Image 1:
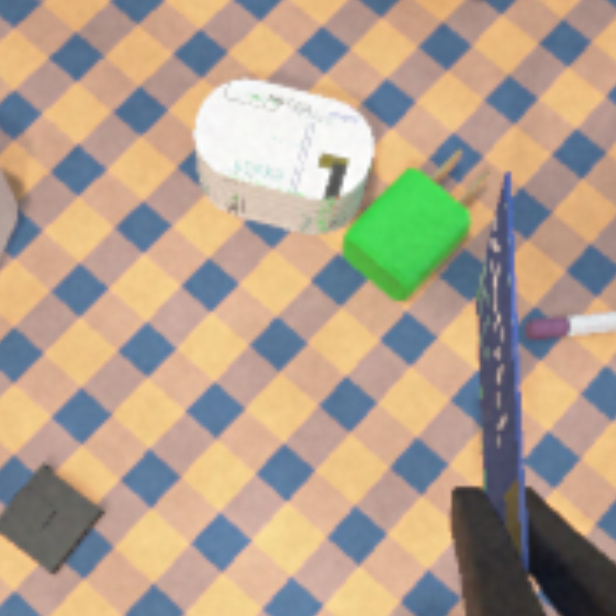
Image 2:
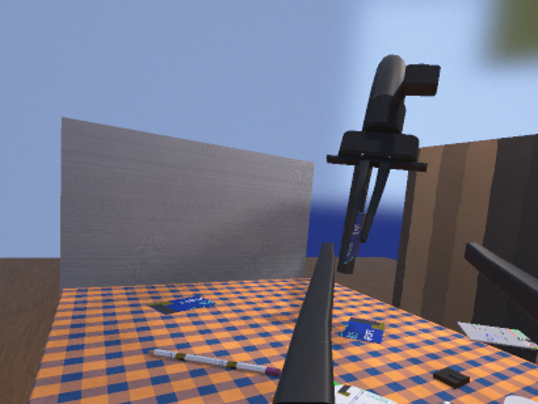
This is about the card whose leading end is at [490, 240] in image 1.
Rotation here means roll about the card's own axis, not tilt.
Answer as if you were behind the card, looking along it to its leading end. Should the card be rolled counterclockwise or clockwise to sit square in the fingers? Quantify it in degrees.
clockwise, 7.1°
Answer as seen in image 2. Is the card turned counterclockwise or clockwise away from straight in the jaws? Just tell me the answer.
clockwise
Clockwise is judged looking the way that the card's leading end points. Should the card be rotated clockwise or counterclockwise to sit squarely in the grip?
clockwise
